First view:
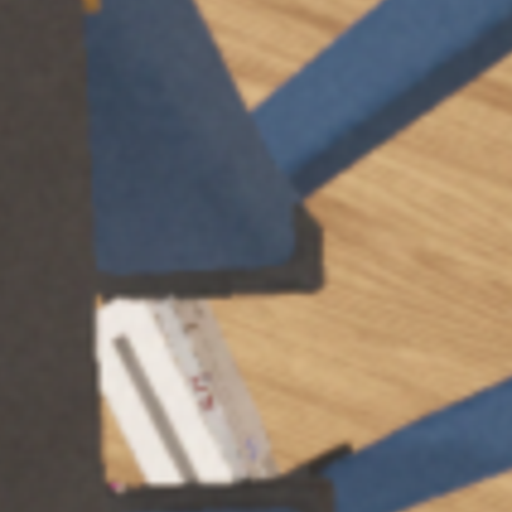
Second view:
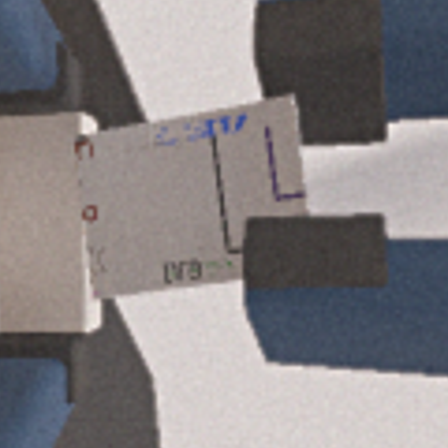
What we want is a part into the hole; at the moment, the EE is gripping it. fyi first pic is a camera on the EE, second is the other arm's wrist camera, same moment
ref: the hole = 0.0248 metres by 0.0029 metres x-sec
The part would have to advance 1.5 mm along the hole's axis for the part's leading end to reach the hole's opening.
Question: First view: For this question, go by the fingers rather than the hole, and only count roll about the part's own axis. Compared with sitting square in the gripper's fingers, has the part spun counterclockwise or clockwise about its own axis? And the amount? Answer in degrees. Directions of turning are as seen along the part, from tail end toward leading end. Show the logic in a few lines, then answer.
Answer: Across its leading end, its midline runs from [197, 294] to [265, 446]
Square in the fingers, that would run from [226, 287] to [236, 453]
So it's rolled about 21° counterclockwise
Answer: counterclockwise, 21°

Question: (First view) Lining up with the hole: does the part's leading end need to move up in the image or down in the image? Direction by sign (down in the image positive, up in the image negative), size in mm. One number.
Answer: 3.5

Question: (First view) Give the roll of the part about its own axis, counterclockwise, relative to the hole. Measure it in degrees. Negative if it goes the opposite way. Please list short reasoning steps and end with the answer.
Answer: Across its leading end, its midline runs from [197, 294] to [265, 446]
Matched to the hole, that would run from [191, 297] to [270, 443]
So it's rolled about 4° clockwise
Answer: -4

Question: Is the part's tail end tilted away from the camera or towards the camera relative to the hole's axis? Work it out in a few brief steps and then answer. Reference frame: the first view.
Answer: Leading end at [231, 370]
30 mm back along its center line: [205, 391]
If it were straight, that would be at [161, 381]
The difference has a component of 39.7 px towards the camera
At about 7.84 px/mm, that's 39.7 / 7.84 = 5.1 mm
Its tail end leans asin(5.1 / 30) = 10° that way, so its leading end points away from the camera
Answer: towards

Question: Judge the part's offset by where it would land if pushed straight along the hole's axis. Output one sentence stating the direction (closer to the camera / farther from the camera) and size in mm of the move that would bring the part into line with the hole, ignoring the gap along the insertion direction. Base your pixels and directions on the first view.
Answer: Move it 13.1 mm farther from the camera.

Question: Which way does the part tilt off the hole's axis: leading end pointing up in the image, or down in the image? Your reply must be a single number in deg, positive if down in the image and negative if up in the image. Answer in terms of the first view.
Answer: -4

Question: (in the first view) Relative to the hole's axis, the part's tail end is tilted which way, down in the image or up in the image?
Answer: down
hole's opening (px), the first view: [155, 410]
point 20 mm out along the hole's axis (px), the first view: [104, 421]
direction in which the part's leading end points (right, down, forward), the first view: [0.02, -0.10, 0.99]
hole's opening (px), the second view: [92, 222]
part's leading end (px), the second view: [84, 218]
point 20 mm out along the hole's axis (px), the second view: [218, 219]
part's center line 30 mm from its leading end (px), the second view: [291, 185]
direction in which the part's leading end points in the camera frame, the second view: [-0.93, 0.15, 0.33]
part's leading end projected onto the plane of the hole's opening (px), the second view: [74, 218]
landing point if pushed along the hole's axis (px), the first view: [234, 370]
